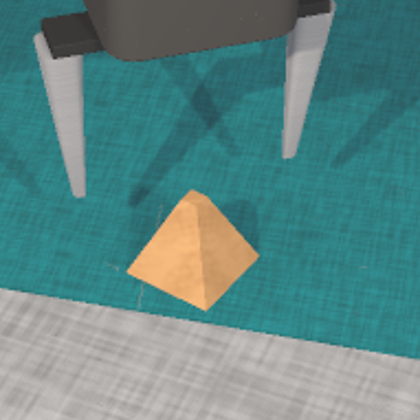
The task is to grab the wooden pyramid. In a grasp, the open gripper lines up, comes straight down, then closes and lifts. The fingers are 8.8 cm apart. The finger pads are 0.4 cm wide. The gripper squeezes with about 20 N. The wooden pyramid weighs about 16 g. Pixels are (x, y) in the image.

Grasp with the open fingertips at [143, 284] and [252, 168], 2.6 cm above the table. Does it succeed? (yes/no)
yes
